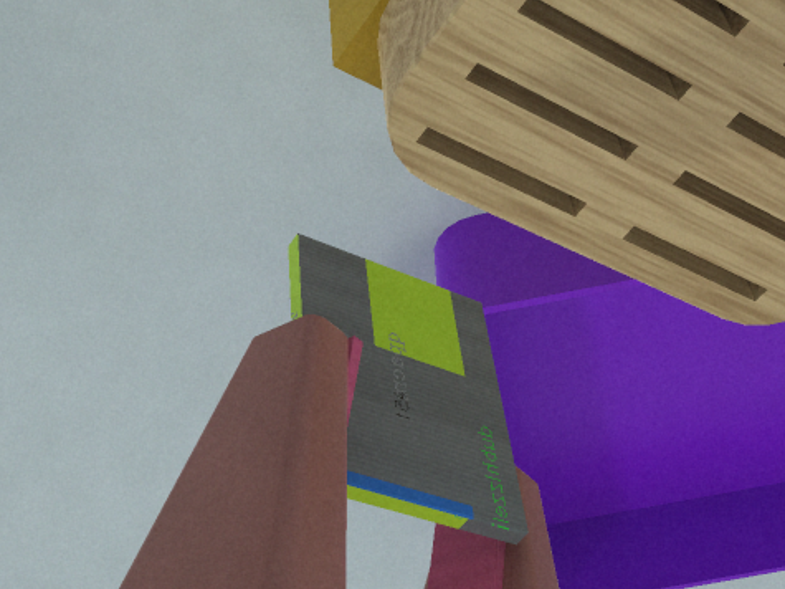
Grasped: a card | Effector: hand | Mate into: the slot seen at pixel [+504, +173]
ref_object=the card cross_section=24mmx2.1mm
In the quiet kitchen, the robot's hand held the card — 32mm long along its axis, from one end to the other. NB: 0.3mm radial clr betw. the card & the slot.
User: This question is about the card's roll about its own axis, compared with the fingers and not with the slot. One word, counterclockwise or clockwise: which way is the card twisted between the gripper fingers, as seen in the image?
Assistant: counterclockwise
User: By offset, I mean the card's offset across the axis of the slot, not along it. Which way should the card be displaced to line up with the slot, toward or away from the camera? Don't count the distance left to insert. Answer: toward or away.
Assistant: away
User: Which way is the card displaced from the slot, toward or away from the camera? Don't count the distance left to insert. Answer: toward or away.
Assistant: toward
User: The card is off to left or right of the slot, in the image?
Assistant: Left
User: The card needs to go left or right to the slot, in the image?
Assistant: Right
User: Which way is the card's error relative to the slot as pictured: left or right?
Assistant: Left
